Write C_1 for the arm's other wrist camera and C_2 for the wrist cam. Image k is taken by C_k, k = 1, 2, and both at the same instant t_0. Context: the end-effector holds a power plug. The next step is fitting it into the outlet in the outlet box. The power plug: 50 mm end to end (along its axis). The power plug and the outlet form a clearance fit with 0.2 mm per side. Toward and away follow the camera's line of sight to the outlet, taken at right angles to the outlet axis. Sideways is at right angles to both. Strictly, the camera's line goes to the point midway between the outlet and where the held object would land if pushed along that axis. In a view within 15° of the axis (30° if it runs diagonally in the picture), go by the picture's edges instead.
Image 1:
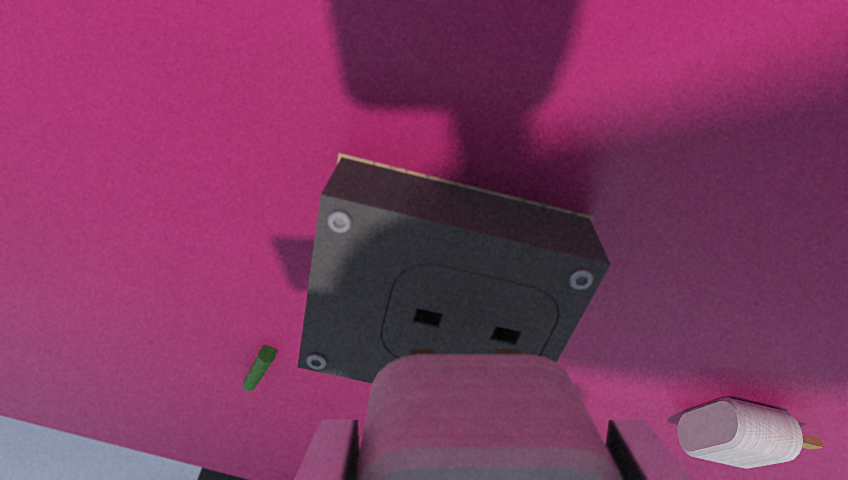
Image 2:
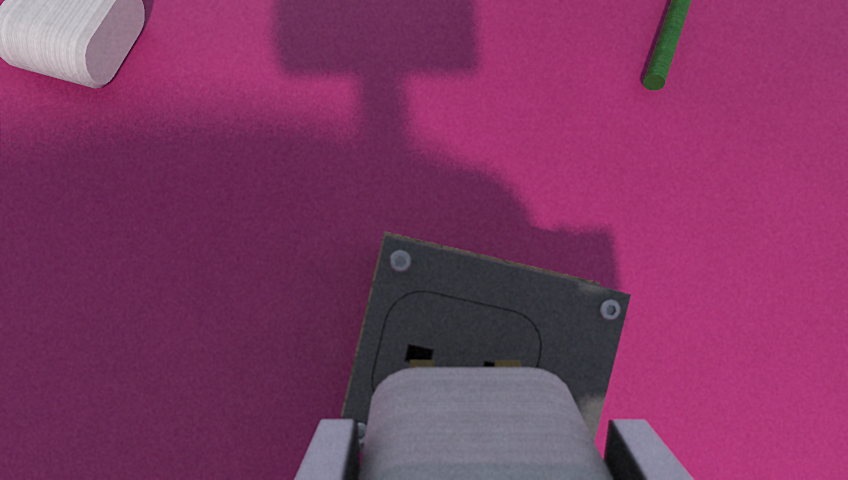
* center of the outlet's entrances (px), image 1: [467, 327]
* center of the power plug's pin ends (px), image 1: [464, 355]
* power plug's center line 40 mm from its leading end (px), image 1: [482, 469]
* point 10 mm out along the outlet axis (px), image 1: [467, 353]
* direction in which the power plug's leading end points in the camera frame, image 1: [0.00, -0.30, 0.95]
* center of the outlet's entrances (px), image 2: [457, 364]
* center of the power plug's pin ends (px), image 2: [464, 365]
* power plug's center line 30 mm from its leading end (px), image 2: [476, 445]
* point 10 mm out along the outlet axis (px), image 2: [462, 375]
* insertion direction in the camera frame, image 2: [-0.07, -0.04, 1.00]
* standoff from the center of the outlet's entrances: 8 mm
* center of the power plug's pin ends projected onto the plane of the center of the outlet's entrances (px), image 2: [459, 356]
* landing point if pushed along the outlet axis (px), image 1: [464, 332]
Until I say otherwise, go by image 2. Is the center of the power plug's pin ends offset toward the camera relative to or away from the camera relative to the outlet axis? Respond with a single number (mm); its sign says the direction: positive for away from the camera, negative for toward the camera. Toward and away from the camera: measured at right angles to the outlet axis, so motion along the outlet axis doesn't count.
-2
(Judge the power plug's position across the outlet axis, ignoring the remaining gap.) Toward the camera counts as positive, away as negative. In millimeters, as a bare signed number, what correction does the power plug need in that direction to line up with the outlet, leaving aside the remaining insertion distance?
-2
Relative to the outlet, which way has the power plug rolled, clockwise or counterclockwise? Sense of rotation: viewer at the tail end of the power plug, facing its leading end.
counterclockwise
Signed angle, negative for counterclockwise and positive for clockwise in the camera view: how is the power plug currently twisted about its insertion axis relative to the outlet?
-14°
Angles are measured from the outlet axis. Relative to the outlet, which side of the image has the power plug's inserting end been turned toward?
Right
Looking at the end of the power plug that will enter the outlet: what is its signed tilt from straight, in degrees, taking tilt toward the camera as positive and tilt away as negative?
12°
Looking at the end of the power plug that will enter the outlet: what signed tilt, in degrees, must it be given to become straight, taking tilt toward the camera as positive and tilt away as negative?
-12°
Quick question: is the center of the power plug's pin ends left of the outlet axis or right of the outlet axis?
right
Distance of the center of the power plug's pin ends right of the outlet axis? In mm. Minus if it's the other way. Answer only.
1
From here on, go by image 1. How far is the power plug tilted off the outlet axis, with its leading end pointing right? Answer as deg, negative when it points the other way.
-5
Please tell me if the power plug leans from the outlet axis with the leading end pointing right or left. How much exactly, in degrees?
left, 5°
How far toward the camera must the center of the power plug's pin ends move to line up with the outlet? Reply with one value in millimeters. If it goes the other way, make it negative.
2
